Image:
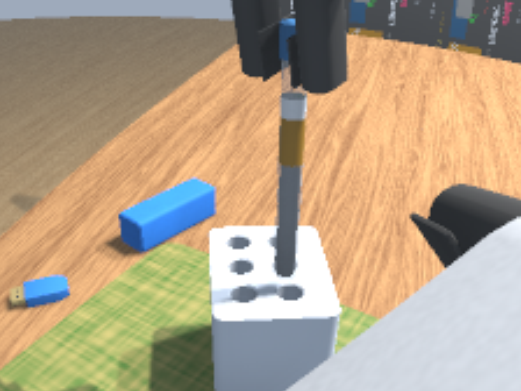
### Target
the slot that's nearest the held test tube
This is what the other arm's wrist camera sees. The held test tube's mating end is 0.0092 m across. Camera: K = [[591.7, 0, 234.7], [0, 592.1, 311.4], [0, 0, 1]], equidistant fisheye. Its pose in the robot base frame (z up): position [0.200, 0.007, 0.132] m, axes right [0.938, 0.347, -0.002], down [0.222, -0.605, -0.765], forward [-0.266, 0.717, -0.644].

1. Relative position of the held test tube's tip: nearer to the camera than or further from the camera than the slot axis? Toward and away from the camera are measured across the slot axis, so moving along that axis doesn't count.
further
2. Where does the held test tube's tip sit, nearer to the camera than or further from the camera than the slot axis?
further
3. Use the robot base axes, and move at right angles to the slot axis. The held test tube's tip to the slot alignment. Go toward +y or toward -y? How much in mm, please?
-y, 2 mm
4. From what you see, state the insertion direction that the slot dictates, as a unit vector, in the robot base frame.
[0.00, 0.00, -1.00]
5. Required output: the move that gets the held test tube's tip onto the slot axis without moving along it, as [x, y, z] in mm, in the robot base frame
[3.3, -2.0, 0.0]
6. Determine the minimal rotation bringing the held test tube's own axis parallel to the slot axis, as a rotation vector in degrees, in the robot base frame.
[0, 0, 0]
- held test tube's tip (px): (284, 273)
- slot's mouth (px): (289, 291)
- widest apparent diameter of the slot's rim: 26 px
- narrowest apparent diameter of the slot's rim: 16 px
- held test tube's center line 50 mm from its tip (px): (290, 165)
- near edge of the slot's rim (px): (289, 299)
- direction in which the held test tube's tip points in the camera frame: [0.00, 0.76, 0.64]
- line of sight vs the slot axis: 52.1 degrees
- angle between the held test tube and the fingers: 12.2 degrees
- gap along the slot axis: 7 mm
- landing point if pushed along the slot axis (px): (283, 286)
